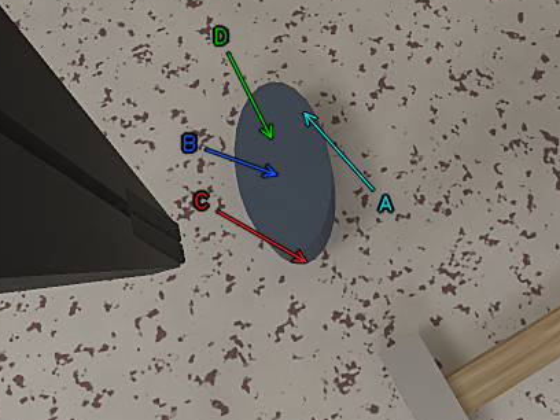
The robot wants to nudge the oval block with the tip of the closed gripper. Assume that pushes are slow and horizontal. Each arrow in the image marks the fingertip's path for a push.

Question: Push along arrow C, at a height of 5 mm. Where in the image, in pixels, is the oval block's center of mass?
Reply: [287, 174]

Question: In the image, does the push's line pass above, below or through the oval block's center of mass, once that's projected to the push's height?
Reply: Below it

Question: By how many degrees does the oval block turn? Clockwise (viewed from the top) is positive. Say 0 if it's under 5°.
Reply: -27
